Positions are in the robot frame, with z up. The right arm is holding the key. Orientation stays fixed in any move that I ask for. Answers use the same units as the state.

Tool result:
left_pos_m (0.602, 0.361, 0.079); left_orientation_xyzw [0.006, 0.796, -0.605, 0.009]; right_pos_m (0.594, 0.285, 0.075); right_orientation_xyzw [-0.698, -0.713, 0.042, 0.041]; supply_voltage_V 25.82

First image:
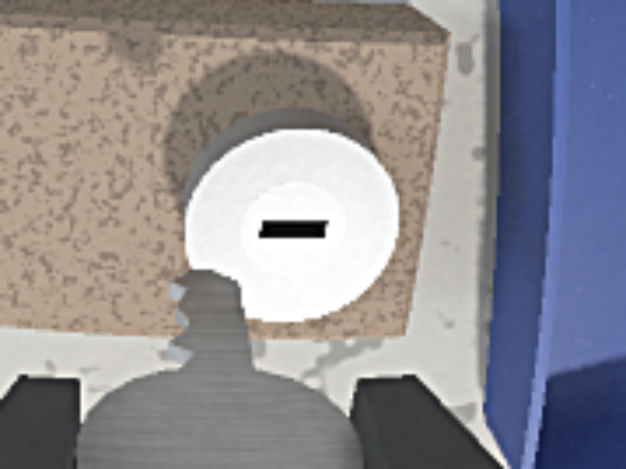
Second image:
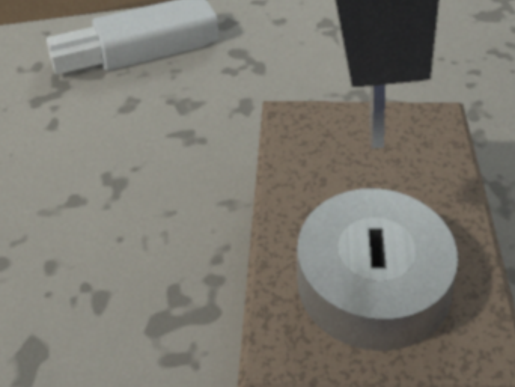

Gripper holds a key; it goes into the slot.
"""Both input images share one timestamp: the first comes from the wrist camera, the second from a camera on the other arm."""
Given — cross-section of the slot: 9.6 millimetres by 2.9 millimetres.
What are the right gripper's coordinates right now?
(0.594, 0.285, 0.075)

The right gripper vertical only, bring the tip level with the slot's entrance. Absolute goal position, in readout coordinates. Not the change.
(0.594, 0.285, 0.061)
